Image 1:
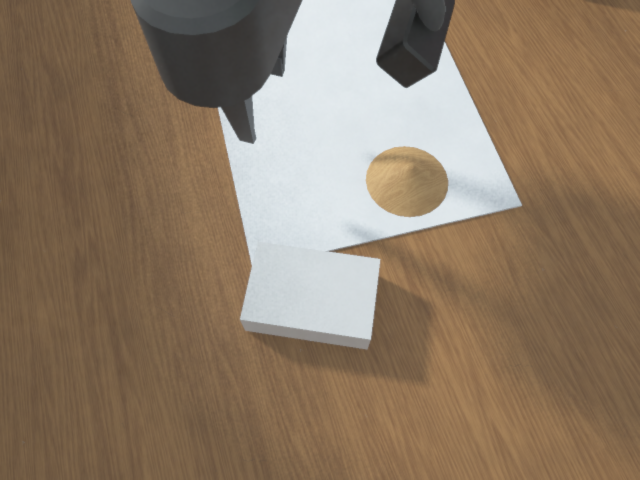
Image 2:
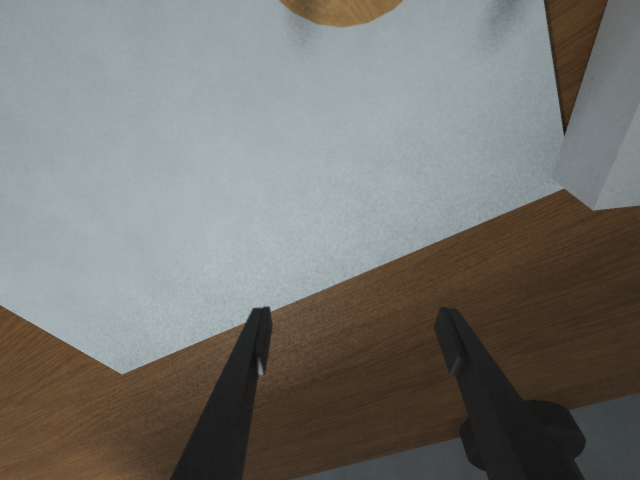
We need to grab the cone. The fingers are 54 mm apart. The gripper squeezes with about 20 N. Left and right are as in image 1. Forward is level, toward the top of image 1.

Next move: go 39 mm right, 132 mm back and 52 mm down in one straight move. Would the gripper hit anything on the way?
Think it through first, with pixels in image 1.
Path of the gripper's tip: (262, 105) to (319, 315)
Height above the table: 55 mm to 3 mm
After 82 mm, a finger hits the box at (287, 258).
Answer: Yes
